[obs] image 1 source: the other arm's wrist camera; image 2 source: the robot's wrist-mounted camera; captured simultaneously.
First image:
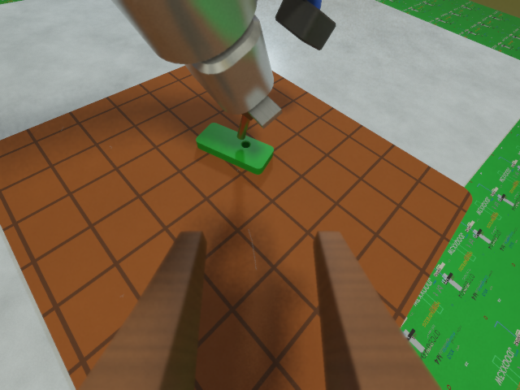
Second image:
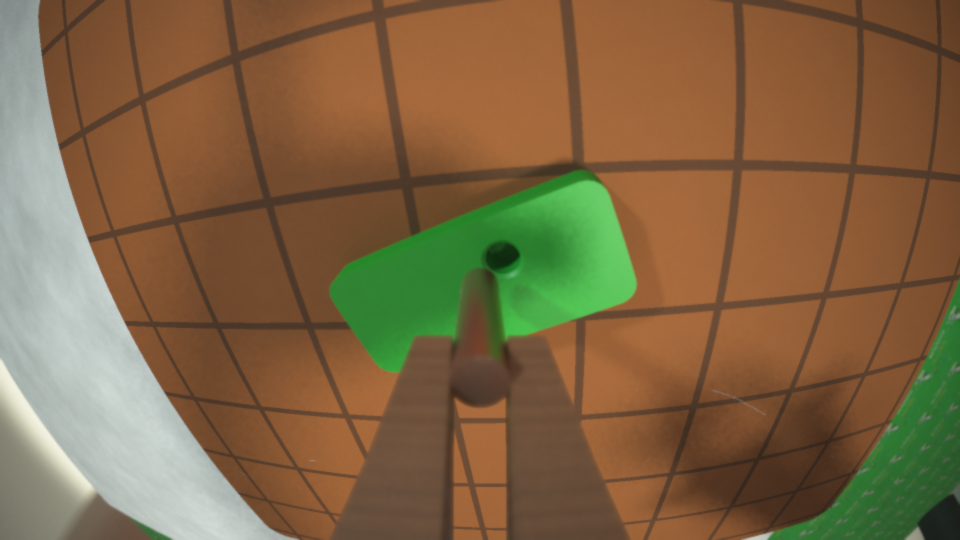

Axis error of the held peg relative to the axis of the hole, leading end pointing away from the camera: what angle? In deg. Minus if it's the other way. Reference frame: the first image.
-2
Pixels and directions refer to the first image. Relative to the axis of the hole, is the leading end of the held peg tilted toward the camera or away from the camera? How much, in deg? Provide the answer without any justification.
Toward, 2°
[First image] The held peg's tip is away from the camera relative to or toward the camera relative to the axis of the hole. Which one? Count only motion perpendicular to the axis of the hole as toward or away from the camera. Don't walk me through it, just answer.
Away
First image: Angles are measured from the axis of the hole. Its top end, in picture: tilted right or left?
right
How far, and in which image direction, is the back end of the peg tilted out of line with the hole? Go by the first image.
13° to the right
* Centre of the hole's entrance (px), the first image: (245, 144)
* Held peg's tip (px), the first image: (241, 136)
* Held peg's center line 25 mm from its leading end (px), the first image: (245, 119)
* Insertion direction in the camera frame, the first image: [-0.06, 0.53, 0.85]
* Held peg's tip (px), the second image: (480, 285)
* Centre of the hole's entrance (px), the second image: (502, 260)
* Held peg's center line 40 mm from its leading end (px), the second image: (480, 357)
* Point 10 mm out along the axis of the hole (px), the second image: (500, 277)
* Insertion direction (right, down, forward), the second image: [0.10, -0.47, 0.88]
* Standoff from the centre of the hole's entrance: 9.5 mm
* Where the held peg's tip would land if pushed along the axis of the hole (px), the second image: (483, 268)
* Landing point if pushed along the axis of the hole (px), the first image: (241, 142)
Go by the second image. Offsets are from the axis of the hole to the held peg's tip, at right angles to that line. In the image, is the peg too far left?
Yes
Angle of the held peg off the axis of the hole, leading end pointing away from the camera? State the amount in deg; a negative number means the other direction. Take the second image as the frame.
+12
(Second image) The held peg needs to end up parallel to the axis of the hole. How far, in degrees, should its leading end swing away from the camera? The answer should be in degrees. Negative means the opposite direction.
-12
